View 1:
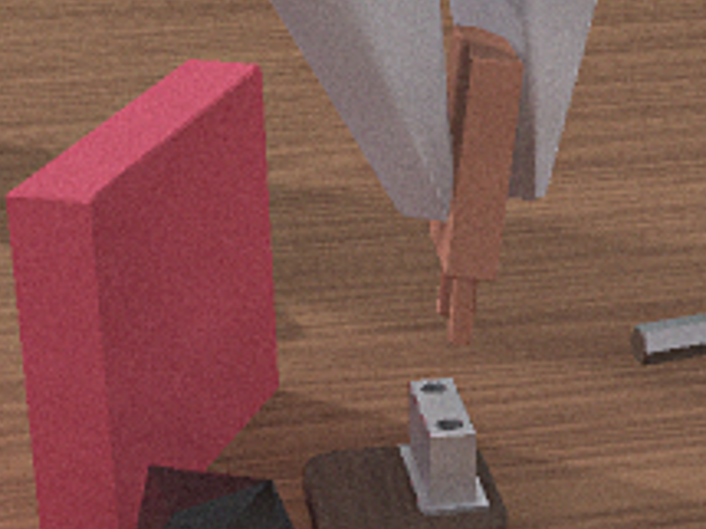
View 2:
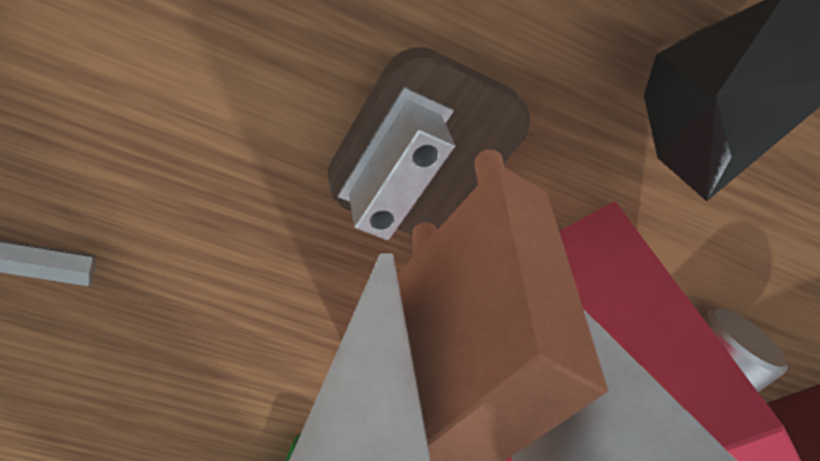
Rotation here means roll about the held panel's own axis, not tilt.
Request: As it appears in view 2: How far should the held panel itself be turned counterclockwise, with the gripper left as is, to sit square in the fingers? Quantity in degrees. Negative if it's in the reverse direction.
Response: 28

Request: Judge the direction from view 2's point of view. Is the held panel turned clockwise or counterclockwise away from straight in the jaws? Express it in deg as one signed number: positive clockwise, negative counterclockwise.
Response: 28

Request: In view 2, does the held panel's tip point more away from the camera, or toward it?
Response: Away
